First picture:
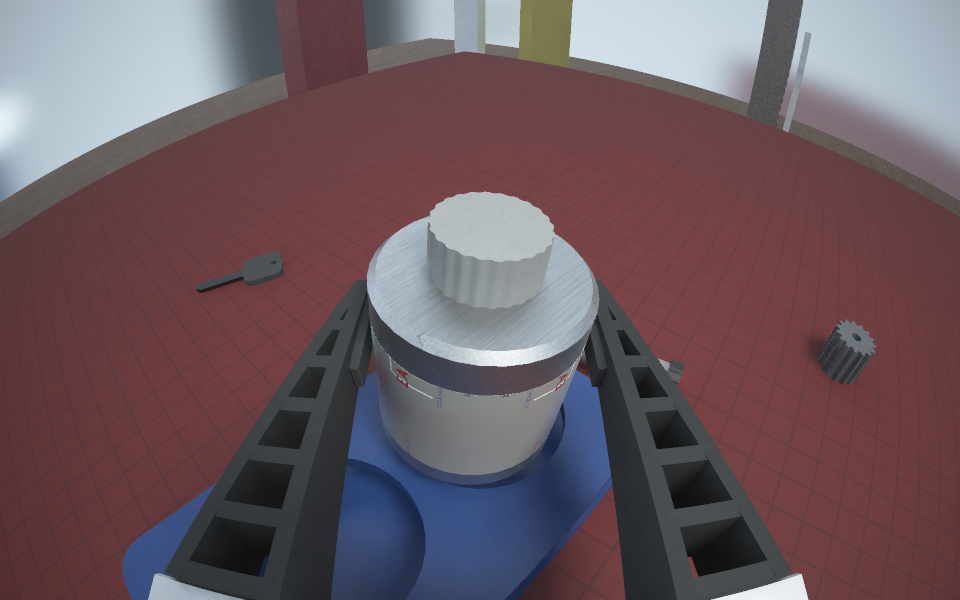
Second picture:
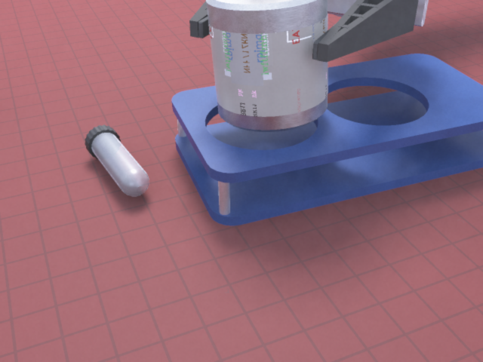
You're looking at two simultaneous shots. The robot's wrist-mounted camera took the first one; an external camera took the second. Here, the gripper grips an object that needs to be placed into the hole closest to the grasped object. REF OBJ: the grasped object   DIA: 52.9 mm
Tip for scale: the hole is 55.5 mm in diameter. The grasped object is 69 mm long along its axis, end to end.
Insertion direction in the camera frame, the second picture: [0.01, 0.82, 0.57]
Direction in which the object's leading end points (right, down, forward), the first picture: [-0.10, 0.74, 0.67]
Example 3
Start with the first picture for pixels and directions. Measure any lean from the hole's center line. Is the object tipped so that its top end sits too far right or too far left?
right
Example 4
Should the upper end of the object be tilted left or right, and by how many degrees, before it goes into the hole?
Left, 5 degrees
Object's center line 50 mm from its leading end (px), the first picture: (482, 290)
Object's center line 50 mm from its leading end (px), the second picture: (266, 5)
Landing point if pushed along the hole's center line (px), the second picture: (272, 119)
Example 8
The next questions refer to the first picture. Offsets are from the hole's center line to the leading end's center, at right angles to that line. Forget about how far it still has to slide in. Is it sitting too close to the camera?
Yes
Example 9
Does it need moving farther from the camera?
Yes.
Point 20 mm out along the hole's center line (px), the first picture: (481, 373)
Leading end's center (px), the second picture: (272, 109)
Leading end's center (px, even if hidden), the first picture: (466, 410)
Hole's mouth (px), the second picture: (261, 120)
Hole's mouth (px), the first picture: (480, 412)
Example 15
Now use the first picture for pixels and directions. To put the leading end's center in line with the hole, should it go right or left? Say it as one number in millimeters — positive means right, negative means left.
4.5
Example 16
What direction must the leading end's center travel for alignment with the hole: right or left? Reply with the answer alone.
Right
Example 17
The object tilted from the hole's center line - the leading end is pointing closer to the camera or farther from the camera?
Farther
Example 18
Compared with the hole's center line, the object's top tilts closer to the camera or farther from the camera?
Closer
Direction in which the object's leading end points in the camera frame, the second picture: [0.08, 0.85, 0.51]
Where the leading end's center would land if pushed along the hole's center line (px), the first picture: (466, 420)
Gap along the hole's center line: 5.4 mm
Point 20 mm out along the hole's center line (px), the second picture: (261, 82)
